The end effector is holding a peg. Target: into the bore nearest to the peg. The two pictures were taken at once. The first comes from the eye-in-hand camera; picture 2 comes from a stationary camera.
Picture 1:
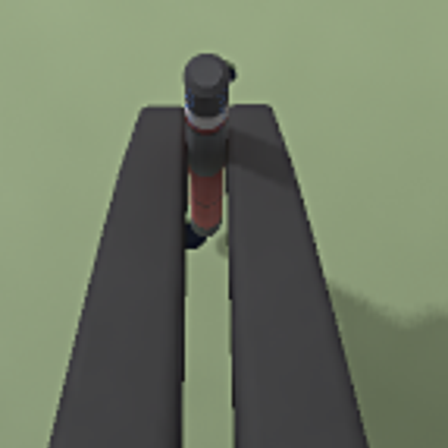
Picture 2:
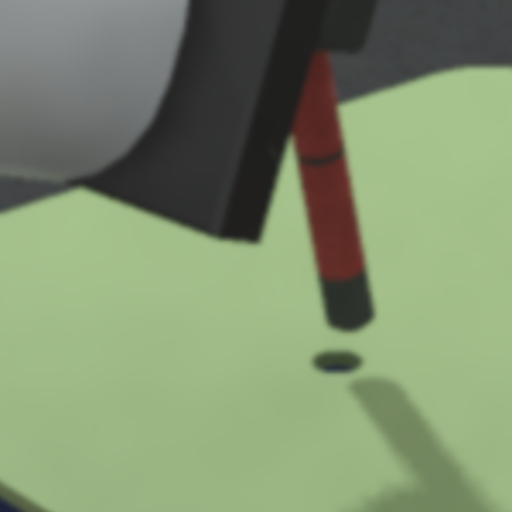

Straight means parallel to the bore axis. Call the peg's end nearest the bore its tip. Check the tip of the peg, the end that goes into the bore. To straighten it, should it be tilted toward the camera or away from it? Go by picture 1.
Toward the camera
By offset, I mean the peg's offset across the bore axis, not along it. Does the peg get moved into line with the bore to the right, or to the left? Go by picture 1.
left
